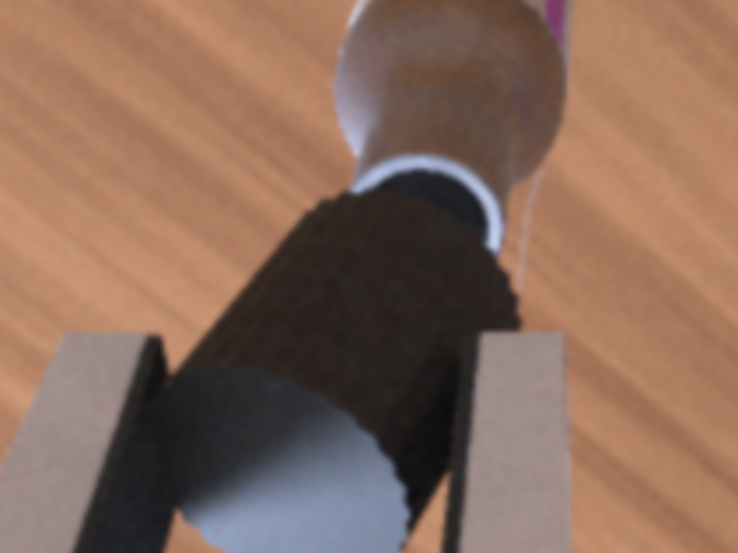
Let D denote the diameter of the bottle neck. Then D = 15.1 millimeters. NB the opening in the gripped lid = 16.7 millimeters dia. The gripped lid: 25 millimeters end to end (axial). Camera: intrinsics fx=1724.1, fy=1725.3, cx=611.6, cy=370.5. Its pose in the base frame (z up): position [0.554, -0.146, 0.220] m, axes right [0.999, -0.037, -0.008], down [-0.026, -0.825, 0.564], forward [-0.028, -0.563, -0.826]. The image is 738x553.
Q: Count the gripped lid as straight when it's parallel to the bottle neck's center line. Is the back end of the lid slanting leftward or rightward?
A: It slants leftward.
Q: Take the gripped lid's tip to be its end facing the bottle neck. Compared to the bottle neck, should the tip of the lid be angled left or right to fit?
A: Left.
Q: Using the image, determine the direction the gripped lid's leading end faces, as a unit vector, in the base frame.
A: [0.30, 0.06, -0.95]
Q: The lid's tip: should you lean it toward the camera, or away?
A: away
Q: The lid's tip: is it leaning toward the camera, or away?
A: toward
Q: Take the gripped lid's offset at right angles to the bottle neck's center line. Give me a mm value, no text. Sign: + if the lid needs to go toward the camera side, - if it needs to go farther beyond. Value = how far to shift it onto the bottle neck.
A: -2
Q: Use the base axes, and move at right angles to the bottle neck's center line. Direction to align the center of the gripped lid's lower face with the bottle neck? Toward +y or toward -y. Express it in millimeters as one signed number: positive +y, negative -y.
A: -2
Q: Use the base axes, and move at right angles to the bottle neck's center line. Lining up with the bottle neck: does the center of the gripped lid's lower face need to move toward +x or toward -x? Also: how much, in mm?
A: 0 mm
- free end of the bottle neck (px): (424, 227)
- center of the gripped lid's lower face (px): (402, 297)
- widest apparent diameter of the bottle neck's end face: 162 px
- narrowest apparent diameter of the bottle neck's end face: 139 px
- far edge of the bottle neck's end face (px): (410, 293)
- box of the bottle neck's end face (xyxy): [343, 155, 504, 295]
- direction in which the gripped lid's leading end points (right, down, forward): [0.30, -0.60, 0.74]
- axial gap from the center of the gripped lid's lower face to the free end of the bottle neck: 15 mm
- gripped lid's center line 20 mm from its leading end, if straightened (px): (374, 436)
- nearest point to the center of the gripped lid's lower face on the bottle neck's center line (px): (406, 314)
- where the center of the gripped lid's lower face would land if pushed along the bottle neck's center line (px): (420, 211)
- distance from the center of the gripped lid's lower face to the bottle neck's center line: 2 mm
